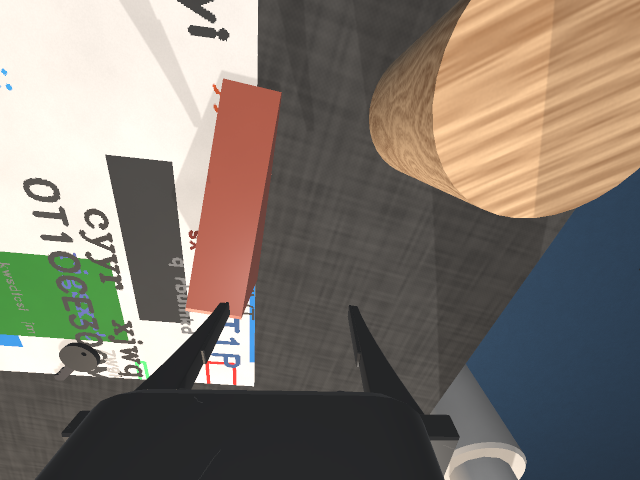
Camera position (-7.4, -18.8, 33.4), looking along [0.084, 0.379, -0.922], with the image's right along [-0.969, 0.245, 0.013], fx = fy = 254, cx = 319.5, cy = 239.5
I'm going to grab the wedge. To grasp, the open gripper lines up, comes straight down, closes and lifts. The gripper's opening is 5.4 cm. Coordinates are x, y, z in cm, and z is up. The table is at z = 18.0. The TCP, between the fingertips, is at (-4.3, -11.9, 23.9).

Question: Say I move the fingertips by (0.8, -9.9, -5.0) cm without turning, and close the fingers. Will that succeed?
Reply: No.
